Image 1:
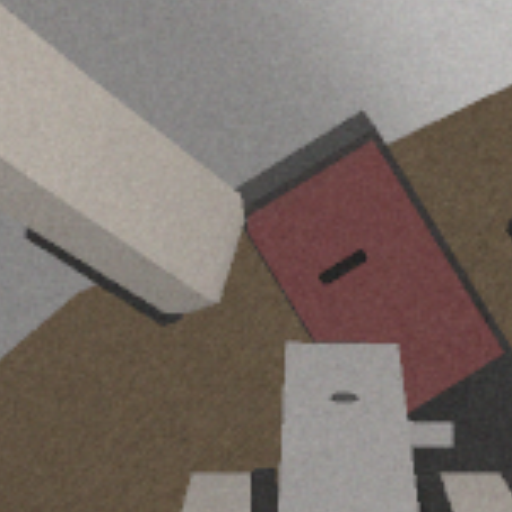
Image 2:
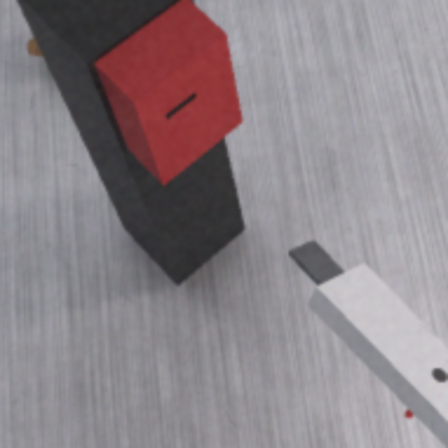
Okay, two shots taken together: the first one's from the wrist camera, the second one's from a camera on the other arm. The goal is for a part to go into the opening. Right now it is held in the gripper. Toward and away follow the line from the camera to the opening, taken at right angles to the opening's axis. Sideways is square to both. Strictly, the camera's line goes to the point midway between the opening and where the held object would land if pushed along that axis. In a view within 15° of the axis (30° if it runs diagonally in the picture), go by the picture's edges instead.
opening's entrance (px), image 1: (343, 267)
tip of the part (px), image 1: (341, 345)
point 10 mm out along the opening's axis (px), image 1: (347, 281)
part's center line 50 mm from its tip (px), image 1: (345, 459)
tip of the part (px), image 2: (300, 246)
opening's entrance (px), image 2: (181, 105)
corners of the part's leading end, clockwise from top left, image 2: (288, 250), (314, 239), (312, 243), (286, 254)
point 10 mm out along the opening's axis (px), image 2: (212, 136)
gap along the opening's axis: 40.1 mm
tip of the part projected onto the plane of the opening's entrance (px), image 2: (168, 115)
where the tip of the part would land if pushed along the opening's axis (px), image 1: (324, 278)
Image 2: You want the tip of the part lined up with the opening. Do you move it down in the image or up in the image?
up
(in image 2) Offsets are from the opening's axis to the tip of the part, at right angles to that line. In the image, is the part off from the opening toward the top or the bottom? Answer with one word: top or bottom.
bottom
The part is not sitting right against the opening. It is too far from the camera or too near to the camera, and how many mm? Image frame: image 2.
Too near to the camera, by 0.9 mm.
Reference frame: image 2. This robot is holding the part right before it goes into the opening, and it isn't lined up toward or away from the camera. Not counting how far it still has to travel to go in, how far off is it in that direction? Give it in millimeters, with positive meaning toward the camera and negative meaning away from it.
+0.9 mm
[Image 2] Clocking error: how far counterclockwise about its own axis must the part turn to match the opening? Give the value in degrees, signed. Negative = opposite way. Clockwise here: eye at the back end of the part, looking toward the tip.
32
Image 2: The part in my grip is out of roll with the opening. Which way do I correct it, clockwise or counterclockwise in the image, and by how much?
Counterclockwise, by 32°.
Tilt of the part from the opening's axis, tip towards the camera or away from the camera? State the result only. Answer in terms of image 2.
away
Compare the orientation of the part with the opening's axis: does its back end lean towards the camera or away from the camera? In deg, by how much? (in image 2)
towards, 4°
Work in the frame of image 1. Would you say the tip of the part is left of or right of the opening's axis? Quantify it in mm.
left, 2.9 mm
